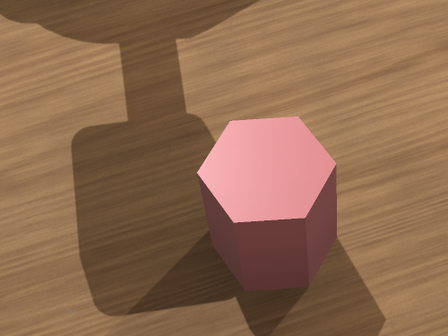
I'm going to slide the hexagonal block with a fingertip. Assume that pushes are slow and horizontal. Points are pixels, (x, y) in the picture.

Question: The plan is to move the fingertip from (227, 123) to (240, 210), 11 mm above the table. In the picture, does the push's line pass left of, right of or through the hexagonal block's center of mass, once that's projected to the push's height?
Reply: Left of it

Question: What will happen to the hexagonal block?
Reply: It slides, and turns counterclockwise by about 15° (seen from above).
